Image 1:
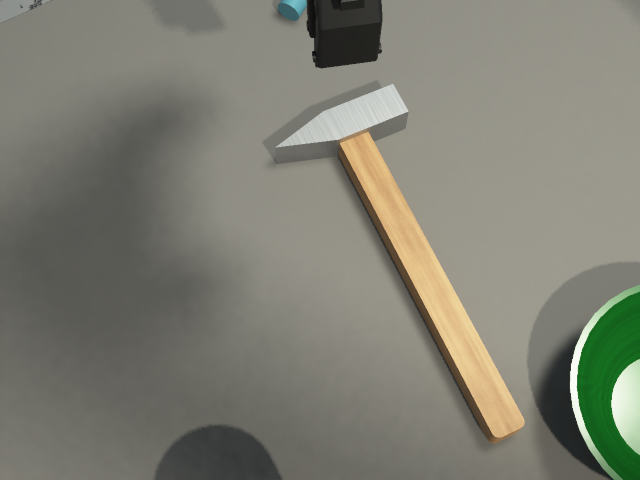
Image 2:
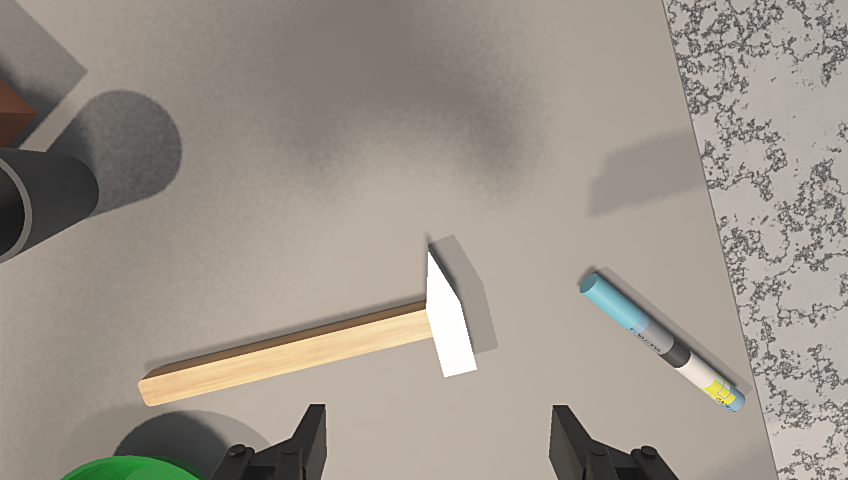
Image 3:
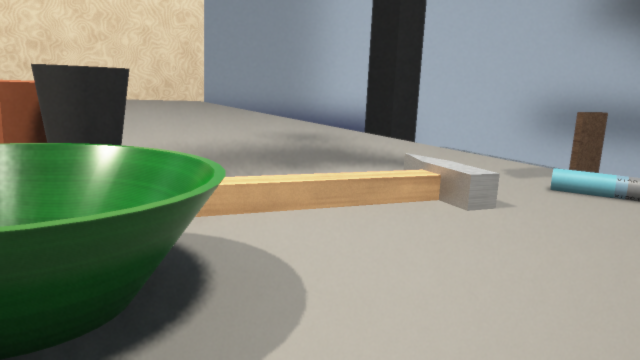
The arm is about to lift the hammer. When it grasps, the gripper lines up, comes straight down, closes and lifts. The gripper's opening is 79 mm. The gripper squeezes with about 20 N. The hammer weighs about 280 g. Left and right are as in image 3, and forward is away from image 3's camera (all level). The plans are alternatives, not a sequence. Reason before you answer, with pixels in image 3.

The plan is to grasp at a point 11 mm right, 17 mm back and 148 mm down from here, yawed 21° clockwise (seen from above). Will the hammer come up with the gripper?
Open fingertips: [379, 154] and [503, 164]
Their height above the table: 25 mm
Way in: clear.
Between the pads: nothing. They close 3 mm short of it.
Answer: No.

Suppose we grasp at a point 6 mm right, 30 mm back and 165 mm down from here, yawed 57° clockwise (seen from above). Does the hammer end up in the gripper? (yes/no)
Open fingertips: [388, 176] and [492, 200]
Their height above the table: 8 mm
Way in: clear.
The fingers overlap it by 14 mm from their tips.
Width at the pads: 54 mm
Once gripped, the pads press on it about 15° from head-on.
Weight: about 280 g
Center of mass: [428, 182], 10 mm horizontally from the middle of where it's gripped
The pads can hold that.
Answer: yes
